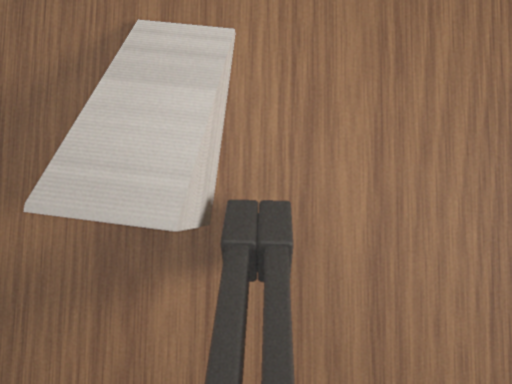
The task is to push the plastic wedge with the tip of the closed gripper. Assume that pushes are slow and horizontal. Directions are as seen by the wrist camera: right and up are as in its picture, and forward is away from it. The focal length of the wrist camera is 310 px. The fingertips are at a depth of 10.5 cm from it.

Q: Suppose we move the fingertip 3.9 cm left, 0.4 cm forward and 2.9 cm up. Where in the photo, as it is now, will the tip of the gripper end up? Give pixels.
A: (147, 136)

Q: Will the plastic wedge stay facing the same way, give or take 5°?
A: No.
